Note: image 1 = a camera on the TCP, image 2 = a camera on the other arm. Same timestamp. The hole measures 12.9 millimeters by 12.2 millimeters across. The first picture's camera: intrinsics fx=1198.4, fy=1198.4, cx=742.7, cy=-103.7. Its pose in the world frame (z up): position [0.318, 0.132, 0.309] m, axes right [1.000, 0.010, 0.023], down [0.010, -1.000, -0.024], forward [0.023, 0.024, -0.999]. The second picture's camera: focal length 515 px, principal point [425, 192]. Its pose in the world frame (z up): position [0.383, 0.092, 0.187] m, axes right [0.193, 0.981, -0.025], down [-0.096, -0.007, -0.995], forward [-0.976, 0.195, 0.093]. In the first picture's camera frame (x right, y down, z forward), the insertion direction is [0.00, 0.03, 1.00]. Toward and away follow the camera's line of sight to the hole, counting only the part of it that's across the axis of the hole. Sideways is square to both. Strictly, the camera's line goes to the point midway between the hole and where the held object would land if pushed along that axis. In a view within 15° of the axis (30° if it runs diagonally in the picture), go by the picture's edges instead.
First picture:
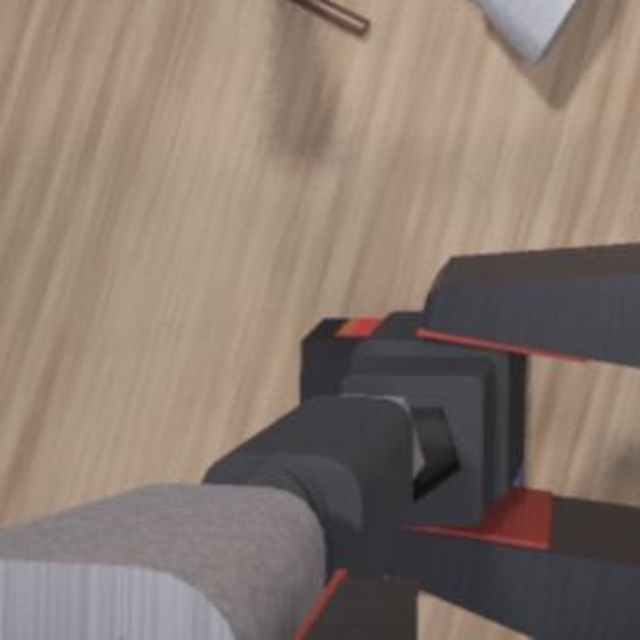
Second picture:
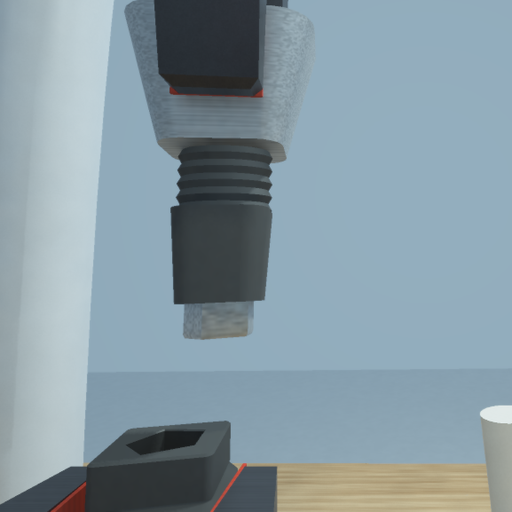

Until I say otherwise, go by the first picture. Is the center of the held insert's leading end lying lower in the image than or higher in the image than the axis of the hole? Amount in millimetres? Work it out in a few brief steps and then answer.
Leading end at [373, 440], hole at [409, 452]
Gap along the axis ≈ 17.7 mm
Pushed straight in, it lands at [416, 382]
Its miss has a component of 69.9 px toward the top of the picture
Scale that way ≈ 7.91 px/mm
Offset = 69.9 / 7.91 = 8.8 mm
=> higher, 8.8 mm
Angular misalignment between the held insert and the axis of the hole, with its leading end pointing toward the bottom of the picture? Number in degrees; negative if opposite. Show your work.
Leading end at [373, 440]
30 mm back along its center line: [244, 585]
If it were straight, that would be at [267, 584]
The difference has a component of 1.2 px toward the bottom of the picture
At about 11.51 px/mm, that's 1.2 / 11.51 = 0.1 mm
Its rear end leans asin(0.1 / 30) = 0° that way
=> 0
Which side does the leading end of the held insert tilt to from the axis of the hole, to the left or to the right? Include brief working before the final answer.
Leading end at [373, 440]
30 mm back along its center line: [244, 585]
If it were straight, that would be at [267, 584]
The difference has a component of 22.7 px to the left
At about 11.29 px/mm, that's 22.7 / 11.29 = 2.0 mm
Its rear end leans asin(2.0 / 30) = 4° that way, so its leading end points to the right
=> right
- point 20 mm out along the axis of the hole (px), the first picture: [359, 530]
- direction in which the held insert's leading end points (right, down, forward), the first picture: [0.07, 0.03, 1.00]
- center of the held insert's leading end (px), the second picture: [220, 336]
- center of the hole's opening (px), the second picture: [166, 439]
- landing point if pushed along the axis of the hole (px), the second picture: [218, 436]
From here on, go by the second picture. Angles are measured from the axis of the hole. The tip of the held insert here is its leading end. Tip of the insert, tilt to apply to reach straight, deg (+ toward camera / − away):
-4°
